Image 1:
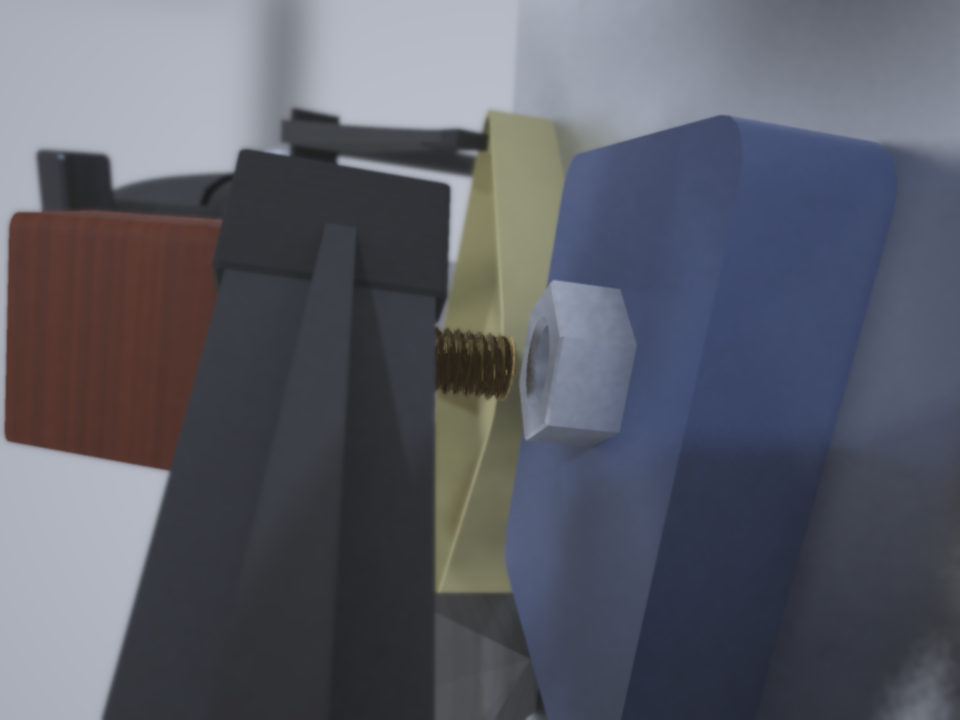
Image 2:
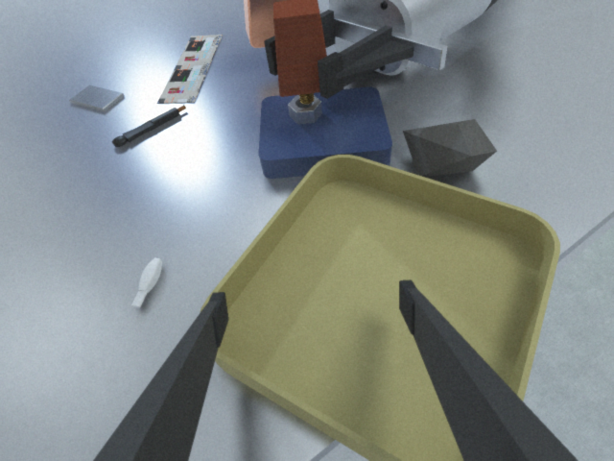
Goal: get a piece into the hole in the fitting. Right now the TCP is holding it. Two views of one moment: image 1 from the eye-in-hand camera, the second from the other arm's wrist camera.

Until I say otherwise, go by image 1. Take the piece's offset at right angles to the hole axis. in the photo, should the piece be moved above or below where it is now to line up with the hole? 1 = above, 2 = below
1
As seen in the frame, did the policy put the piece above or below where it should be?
Below
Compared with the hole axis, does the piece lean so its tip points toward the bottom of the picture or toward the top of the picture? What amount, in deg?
0 deg
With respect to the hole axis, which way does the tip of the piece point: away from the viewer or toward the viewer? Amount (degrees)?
Away, 4 deg
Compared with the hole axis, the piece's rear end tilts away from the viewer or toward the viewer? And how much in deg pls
Toward, 4 deg
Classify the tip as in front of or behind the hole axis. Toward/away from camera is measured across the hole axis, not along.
Behind
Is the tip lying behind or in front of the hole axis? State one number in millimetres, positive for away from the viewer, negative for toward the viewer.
+3.6
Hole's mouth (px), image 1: (537, 362)
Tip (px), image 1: (507, 368)
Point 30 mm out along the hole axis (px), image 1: (322, 337)
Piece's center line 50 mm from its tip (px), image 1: (140, 324)
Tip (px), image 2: (307, 100)
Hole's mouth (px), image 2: (304, 102)
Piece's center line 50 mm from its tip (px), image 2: (298, 24)
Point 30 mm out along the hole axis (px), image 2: (300, 62)
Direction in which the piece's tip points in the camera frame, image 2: [0.10, 0.67, 0.73]
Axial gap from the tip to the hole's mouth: 3.5 mm
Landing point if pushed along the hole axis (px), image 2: (307, 105)
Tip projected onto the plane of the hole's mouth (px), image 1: (530, 371)
